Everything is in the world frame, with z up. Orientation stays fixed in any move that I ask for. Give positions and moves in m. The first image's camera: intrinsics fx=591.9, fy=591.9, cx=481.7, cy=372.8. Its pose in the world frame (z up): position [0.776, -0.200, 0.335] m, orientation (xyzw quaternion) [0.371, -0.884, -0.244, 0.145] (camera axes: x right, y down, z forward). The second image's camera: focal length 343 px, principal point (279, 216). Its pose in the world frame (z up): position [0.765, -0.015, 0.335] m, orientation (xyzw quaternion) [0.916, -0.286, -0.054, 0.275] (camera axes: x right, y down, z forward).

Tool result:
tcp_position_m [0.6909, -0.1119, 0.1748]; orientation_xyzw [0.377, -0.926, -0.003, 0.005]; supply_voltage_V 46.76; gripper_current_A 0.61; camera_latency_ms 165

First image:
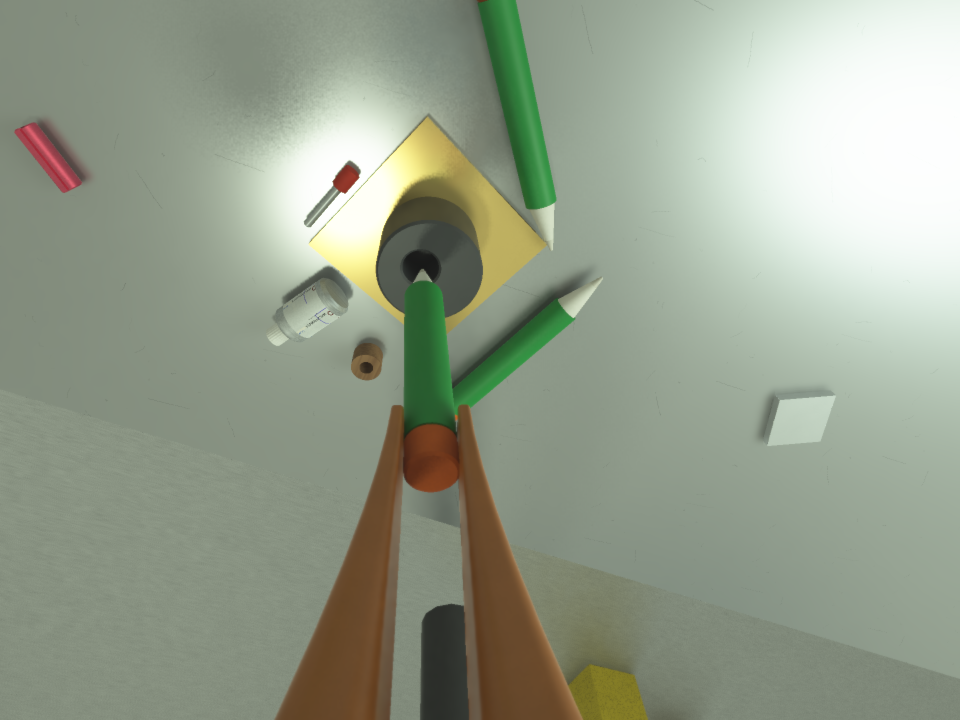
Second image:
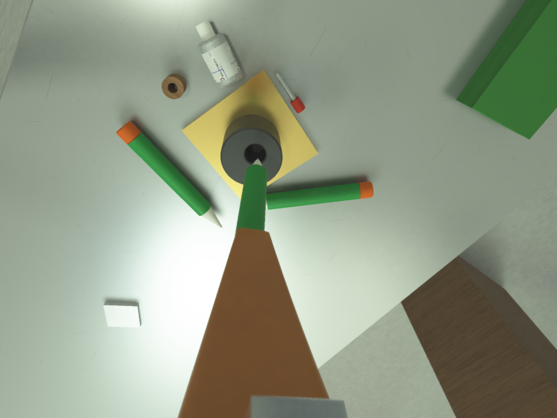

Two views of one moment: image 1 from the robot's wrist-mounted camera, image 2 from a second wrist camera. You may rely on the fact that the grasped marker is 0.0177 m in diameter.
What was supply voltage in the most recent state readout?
46.76 V
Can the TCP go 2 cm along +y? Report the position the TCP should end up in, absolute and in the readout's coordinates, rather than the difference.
[0.6909, -0.0919, 0.1748]
